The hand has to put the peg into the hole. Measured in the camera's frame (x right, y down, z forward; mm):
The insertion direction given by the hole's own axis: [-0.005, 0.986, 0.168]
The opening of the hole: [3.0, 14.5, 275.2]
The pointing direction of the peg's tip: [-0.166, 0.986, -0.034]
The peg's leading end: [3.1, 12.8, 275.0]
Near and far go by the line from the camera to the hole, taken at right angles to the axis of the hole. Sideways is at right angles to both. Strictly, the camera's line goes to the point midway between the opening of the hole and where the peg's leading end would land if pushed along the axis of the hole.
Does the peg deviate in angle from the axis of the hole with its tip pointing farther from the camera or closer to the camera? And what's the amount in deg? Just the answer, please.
Closer, 12 degrees

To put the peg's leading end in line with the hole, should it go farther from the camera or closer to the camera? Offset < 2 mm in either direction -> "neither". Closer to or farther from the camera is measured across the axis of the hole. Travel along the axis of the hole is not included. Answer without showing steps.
neither

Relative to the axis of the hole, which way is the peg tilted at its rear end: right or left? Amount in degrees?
Right, 9 degrees
